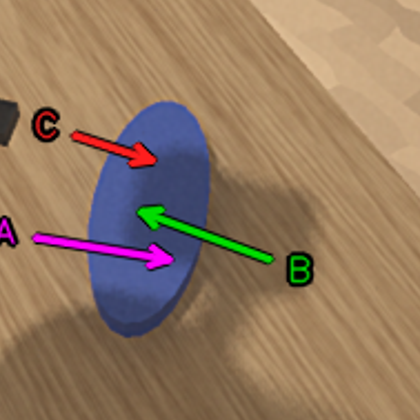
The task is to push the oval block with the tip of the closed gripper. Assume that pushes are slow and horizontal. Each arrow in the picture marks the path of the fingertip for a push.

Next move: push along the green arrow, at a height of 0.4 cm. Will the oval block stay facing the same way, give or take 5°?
Yes.
